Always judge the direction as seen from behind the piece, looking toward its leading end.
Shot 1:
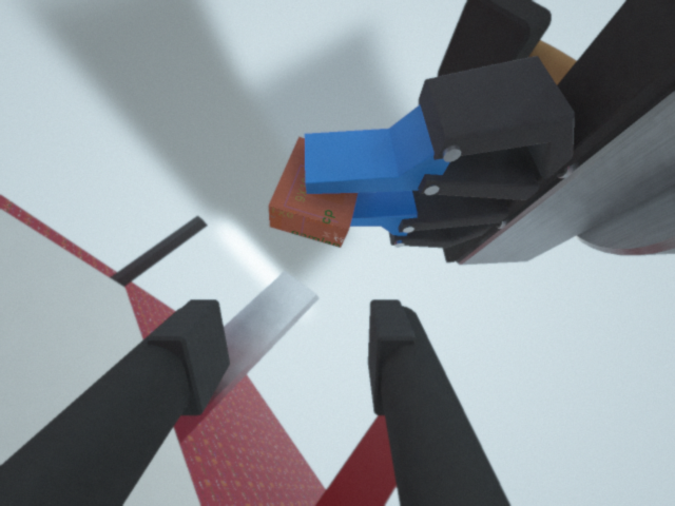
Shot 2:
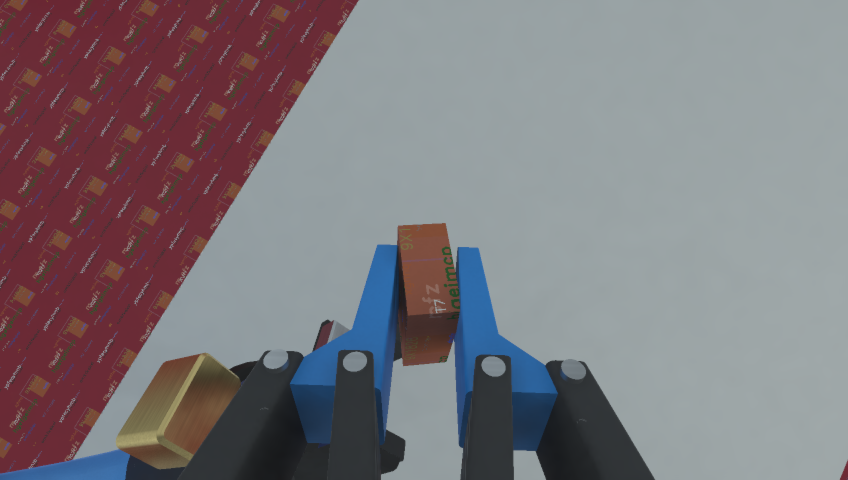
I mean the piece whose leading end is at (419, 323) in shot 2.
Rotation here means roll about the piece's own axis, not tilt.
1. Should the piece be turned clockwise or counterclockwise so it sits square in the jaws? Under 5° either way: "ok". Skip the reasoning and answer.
clockwise

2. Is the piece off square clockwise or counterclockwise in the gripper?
counterclockwise
